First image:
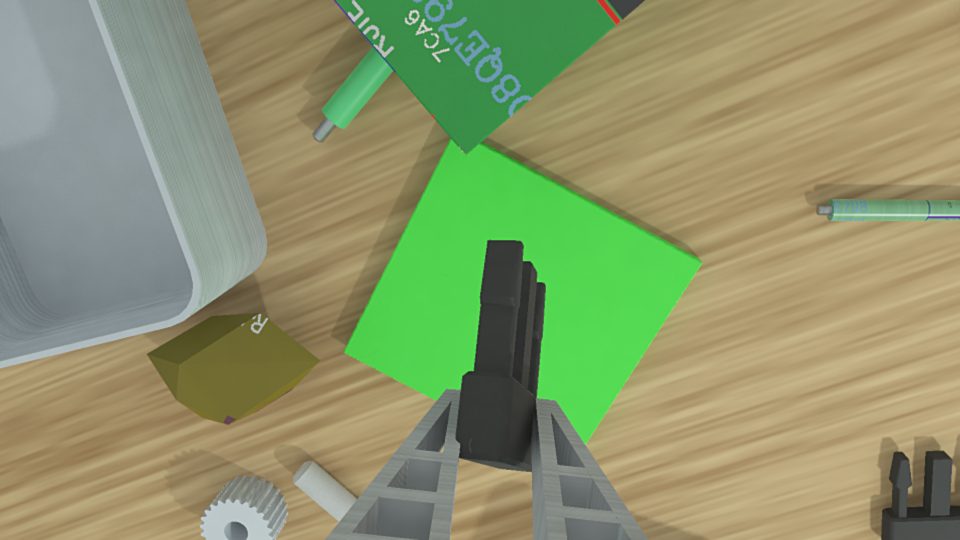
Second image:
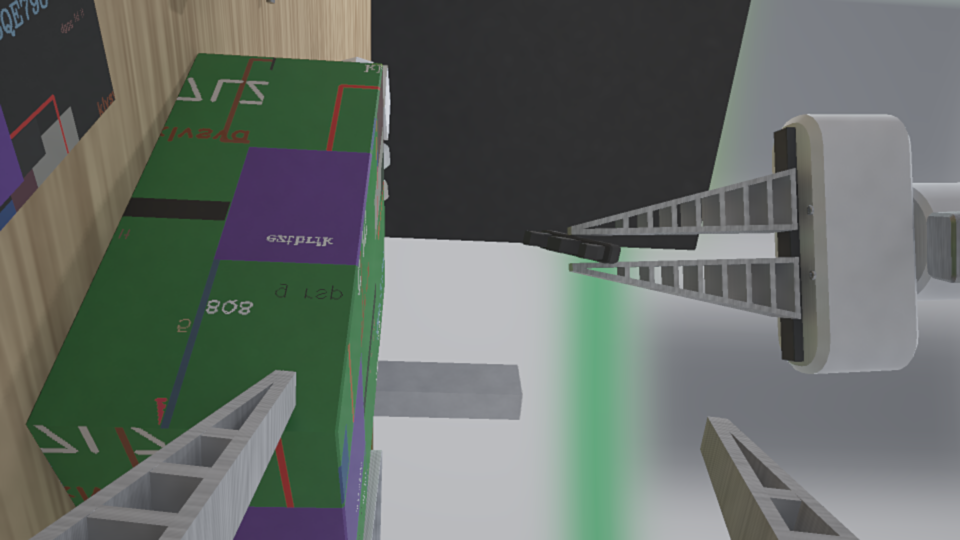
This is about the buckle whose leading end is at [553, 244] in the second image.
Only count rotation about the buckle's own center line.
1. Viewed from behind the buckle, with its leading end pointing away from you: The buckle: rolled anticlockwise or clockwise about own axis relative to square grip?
anticlockwise
